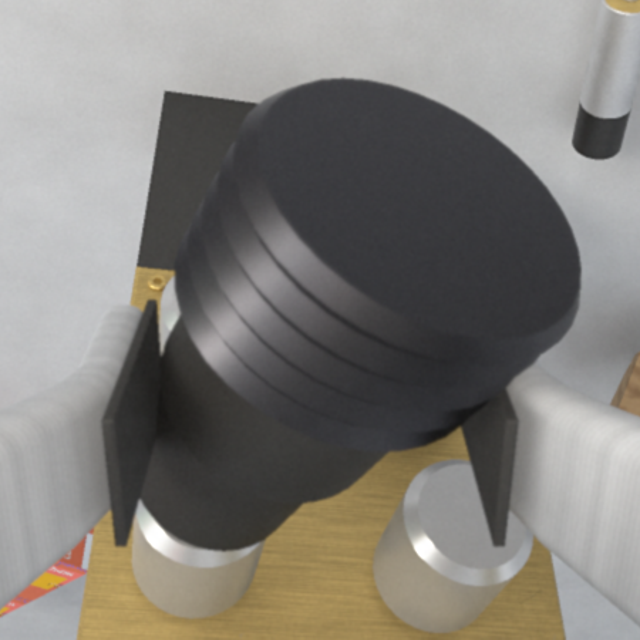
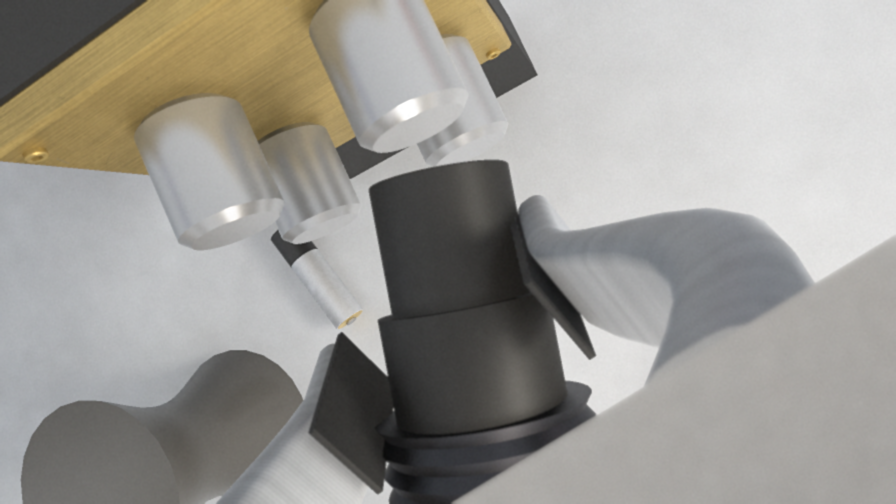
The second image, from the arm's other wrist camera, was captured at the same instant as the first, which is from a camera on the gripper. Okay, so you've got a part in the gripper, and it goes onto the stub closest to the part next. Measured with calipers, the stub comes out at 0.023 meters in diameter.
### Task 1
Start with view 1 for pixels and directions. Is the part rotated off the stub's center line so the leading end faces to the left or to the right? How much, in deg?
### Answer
Left, 15°
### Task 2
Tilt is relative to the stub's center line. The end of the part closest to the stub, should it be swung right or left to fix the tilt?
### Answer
It should be swung right.
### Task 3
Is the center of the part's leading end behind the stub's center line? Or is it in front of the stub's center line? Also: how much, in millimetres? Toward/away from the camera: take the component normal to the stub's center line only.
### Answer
In front, 0.2 mm
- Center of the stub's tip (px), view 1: (206, 494)
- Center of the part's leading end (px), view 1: (214, 466)
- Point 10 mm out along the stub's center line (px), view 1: (212, 465)
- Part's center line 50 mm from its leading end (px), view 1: (361, 283)
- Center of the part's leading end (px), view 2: (438, 176)
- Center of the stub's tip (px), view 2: (418, 129)
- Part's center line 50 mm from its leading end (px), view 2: (487, 435)
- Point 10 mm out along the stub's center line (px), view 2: (440, 175)
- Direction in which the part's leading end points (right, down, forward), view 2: [-0.19, -0.98, 0.02]
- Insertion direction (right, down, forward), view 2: [-0.42, -0.90, 0.08]
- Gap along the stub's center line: 9.9 mm
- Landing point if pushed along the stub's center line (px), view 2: (416, 129)
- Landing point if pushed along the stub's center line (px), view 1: (209, 495)
